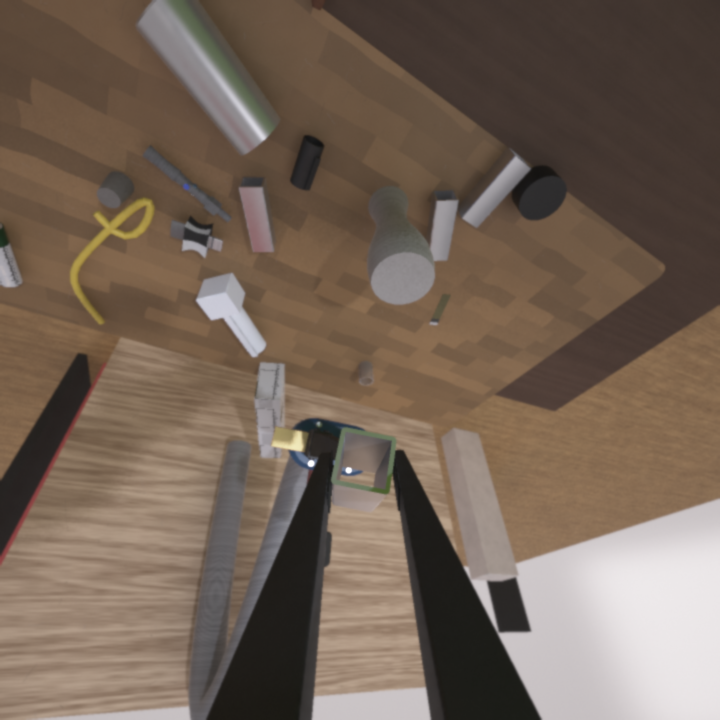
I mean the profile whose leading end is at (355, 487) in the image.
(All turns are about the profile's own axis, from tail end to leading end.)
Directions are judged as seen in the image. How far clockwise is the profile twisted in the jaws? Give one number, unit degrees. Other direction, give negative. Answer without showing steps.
12

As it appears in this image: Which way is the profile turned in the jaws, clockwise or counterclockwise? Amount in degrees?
Clockwise, 12°

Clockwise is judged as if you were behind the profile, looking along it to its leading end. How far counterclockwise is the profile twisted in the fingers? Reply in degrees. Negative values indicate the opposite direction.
-12
